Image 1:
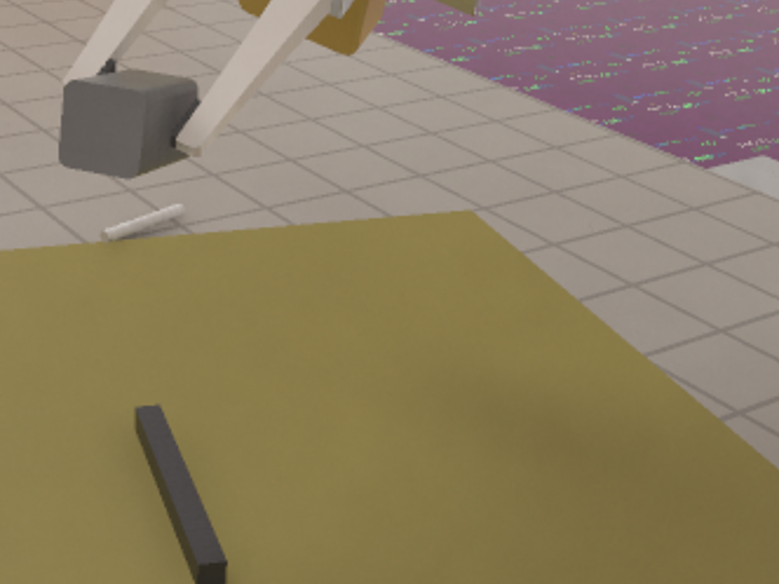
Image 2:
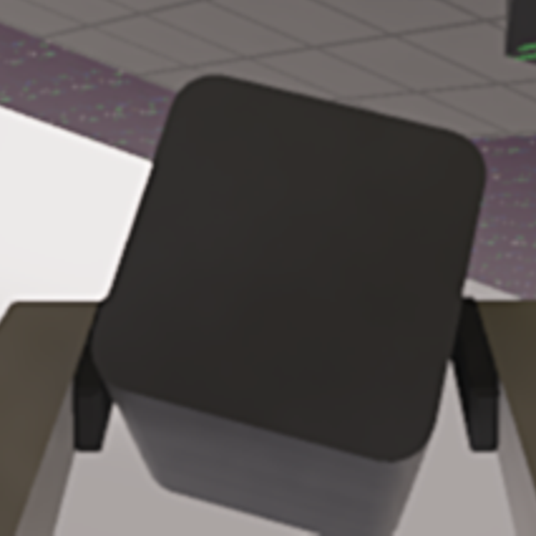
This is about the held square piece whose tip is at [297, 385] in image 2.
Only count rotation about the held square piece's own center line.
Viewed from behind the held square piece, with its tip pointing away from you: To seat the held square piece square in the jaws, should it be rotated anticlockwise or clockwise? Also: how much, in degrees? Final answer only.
15 degrees anticlockwise

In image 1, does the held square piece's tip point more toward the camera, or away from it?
toward

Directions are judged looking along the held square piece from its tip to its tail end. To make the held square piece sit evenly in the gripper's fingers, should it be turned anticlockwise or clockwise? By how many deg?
15 degrees clockwise

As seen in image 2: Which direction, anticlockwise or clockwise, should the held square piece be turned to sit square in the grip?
anticlockwise
